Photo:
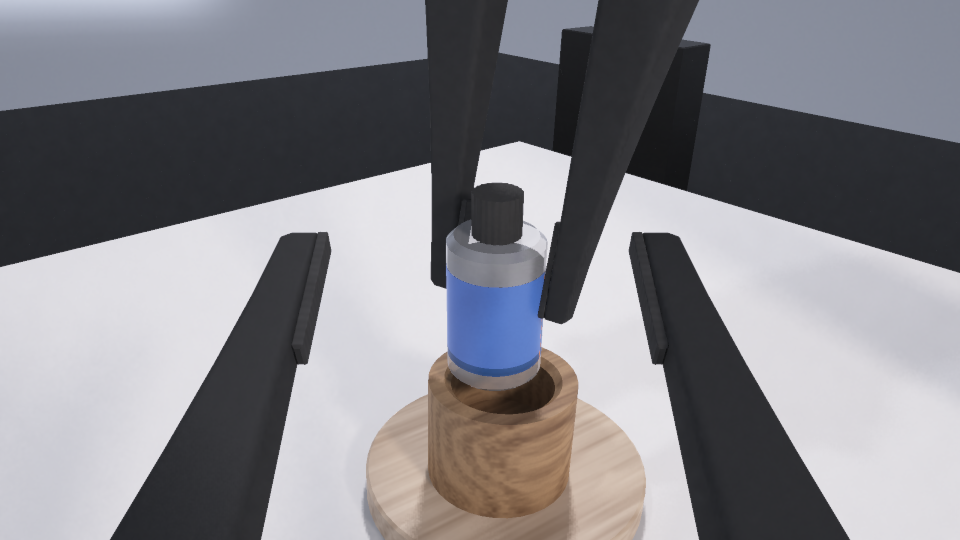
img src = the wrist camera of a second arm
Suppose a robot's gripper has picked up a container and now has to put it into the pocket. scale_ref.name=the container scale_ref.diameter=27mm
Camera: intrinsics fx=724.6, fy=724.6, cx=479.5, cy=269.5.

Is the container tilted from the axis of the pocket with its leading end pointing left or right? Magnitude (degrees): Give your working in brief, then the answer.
Leading end at (493, 366)
50 mm back along its center line: (497, 209)
If it were straight, that would be at (501, 206)
The difference has a component of 3.8 px left
At about 3.82 px/mm, that's 3.8 / 3.82 = 1.0 mm
Its rear end leans asin(1.0 / 50) = 1° that way, so its leading end points right
=> 1° right
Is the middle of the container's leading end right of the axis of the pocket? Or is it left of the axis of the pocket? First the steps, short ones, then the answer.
Leading end at (493, 366), pocket at (503, 378)
Gap along the axis ≈ 2.4 mm
Pushed straight in, it lands at (493, 373)
Its miss has a component of 10.1 px left
Scale that way ≈ 3.41 px/mm
Offset = 10.1 / 3.41 = 3.0 mm
=> left
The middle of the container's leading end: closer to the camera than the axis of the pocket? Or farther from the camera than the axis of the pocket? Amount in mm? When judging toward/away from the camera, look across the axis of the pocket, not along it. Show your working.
Leading end at (493, 366), pocket at (503, 378)
Gap along the axis ≈ 2.4 mm
Pushed straight in, it lands at (493, 373)
Its miss has a component of 4.2 px farther from the camera
Scale that way ≈ 1.92 px/mm
Offset = 4.2 / 1.92 = 2.2 mm
=> 2.2 mm farther
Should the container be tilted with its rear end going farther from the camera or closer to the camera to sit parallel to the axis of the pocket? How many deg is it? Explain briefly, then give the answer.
If it were straight, the container would be seen about 57° from end-on
It's seen about 54° from end-on
Its rear end leans 57 - 54 = 3° closer to the camera, so its leading end points farther from the camera
=> 3° farther
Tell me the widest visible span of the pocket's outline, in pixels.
104
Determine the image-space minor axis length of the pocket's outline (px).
59
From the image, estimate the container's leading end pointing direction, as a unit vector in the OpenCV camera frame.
[-0.01, 0.88, 0.48]
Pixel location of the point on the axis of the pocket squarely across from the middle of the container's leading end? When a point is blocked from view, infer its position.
(503, 371)
